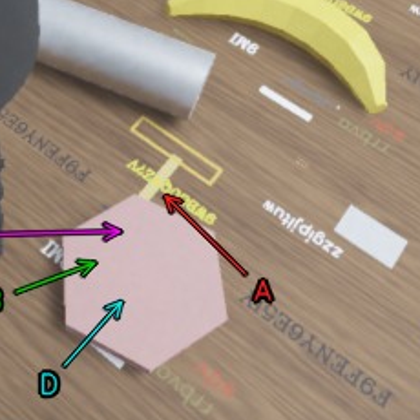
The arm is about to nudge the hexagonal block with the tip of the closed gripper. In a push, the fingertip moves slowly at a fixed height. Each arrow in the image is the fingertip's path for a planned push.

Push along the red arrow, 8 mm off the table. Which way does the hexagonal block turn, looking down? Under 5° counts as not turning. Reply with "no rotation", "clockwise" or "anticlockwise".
anticlockwise
